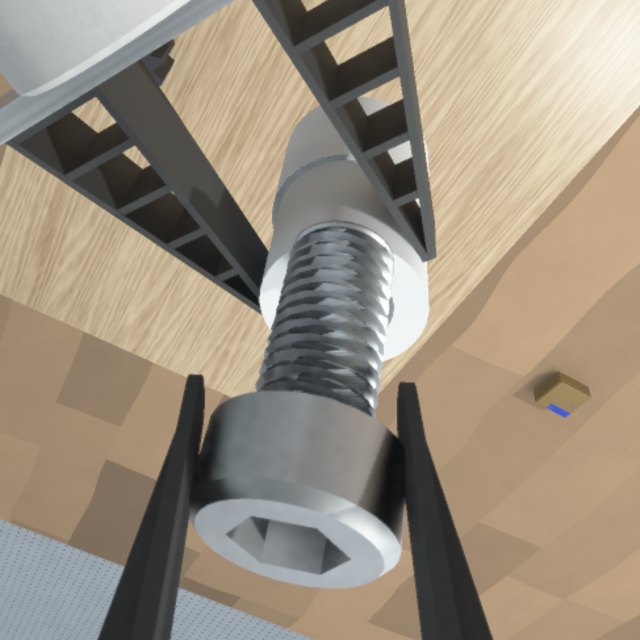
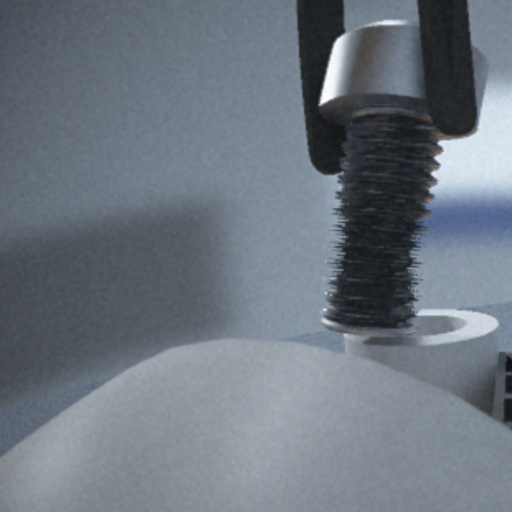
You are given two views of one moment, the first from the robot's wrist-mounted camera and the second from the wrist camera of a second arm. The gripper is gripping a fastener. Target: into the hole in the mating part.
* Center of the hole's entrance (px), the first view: (342, 306)
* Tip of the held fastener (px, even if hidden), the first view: (343, 254)
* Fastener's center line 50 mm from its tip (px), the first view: (295, 501)
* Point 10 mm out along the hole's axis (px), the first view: (339, 340)
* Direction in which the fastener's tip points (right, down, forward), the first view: [0.24, -0.70, 0.68]
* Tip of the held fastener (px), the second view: (368, 328)
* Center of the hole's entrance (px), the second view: (420, 324)
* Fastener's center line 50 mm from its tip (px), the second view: (406, 80)
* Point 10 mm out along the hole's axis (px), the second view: (418, 280)
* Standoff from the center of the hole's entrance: 2.8 mm
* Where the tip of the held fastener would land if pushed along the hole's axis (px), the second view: (369, 341)
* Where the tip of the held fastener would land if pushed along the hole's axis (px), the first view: (343, 246)
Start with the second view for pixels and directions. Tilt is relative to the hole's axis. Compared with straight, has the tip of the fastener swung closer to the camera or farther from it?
closer
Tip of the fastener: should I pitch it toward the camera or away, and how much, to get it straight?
Away, 4°
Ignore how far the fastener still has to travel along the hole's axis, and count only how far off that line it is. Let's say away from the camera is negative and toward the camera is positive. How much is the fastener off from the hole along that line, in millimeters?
+10.9 mm
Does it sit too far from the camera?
No.
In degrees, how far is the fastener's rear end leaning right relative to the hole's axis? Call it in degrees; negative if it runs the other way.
10
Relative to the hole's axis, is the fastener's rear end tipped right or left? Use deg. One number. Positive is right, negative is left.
10
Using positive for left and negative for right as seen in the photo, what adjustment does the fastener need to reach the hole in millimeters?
-10.9 mm
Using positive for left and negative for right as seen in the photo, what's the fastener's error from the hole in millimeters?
+10.9 mm
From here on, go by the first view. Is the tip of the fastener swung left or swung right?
It's swung right.
